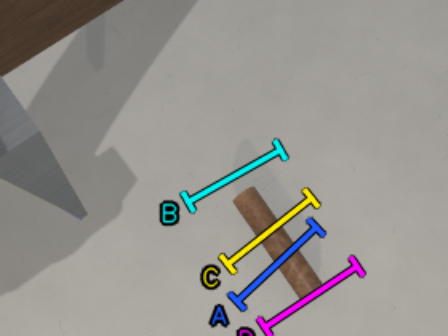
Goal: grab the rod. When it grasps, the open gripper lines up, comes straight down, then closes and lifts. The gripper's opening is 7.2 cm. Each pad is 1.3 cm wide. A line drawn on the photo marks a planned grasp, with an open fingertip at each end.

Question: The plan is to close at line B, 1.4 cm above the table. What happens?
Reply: The fingers miss it, and close on air.
